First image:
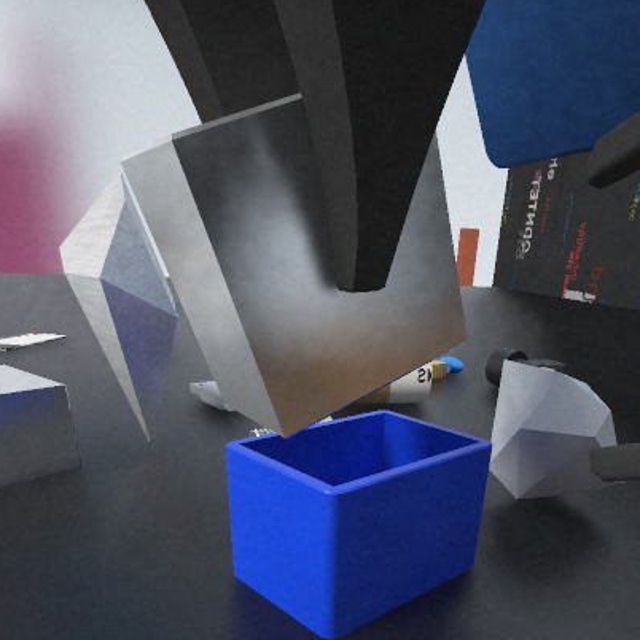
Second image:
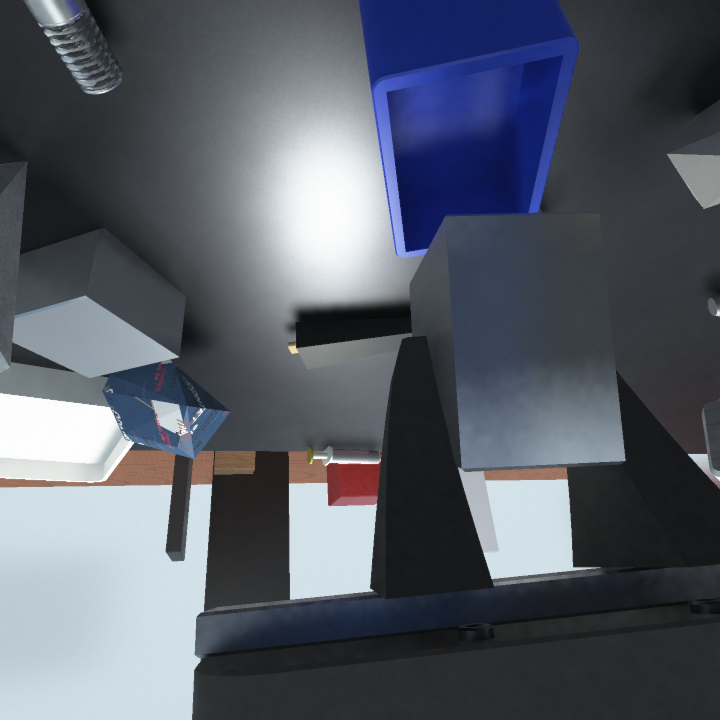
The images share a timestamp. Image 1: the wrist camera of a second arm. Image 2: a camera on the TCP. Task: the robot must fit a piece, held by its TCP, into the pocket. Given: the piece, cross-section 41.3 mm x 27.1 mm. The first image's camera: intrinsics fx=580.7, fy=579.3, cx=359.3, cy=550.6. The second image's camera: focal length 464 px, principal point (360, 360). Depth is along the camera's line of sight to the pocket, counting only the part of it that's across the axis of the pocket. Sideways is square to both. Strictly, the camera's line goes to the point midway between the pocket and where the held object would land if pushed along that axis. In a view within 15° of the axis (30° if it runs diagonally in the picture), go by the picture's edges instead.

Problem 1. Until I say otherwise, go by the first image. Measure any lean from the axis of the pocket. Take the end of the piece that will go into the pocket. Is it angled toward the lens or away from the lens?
Away from the lens
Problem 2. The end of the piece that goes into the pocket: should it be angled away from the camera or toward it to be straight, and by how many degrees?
Toward the camera, 10.0°
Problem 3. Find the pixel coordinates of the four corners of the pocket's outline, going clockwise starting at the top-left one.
(238, 443), (384, 412), (481, 441), (333, 486)
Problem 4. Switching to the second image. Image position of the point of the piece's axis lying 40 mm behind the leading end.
(499, 439)
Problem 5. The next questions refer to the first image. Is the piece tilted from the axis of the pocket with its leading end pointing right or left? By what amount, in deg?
Right, 17.3 deg
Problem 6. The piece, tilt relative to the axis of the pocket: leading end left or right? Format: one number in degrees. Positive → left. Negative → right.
-17.3
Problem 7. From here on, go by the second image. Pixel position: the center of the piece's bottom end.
(485, 253)
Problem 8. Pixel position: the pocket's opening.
(467, 174)
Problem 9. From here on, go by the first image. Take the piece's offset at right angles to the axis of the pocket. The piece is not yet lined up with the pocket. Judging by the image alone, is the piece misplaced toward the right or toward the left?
Toward the left
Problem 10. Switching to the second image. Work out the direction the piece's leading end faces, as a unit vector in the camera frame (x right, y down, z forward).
[-0.04, -0.99, 0.12]
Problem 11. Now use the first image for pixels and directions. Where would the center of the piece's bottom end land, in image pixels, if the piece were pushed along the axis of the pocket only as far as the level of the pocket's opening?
(341, 451)
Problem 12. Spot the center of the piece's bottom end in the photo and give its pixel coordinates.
(343, 376)
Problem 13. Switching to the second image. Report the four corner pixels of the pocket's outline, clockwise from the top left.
(386, 91), (563, 54), (524, 232), (405, 252)
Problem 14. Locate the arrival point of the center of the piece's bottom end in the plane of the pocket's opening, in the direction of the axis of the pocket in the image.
(472, 200)
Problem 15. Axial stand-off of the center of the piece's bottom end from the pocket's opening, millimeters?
15.4 mm
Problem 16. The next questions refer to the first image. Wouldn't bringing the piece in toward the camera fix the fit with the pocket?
No
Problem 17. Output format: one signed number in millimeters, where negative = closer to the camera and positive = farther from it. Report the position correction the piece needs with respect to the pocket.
6.5
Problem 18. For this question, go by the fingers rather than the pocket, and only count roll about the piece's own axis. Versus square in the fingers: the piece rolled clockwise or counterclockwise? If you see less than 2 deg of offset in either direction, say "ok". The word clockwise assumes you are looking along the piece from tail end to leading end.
ok
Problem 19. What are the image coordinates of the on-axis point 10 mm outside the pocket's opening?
(366, 397)
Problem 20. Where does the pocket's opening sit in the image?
(364, 442)
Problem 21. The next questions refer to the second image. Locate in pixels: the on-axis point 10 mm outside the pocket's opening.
(476, 209)
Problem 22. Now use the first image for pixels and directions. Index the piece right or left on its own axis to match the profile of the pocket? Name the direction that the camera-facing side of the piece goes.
Right
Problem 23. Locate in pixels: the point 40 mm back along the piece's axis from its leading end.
(273, 135)
